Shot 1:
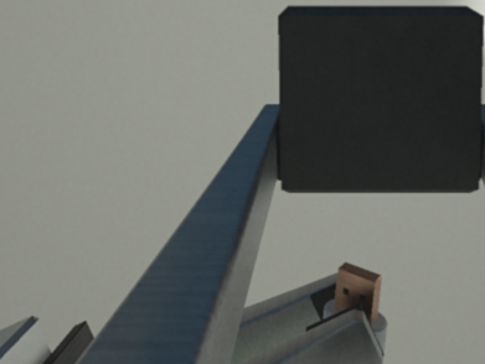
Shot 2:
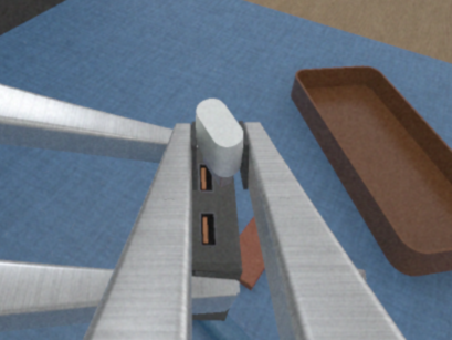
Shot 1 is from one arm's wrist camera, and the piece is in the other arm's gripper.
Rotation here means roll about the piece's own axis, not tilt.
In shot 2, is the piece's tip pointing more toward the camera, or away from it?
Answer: Away
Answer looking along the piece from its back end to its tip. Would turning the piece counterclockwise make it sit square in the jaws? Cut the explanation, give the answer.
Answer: No
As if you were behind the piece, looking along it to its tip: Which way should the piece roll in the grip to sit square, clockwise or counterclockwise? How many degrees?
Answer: 28° clockwise
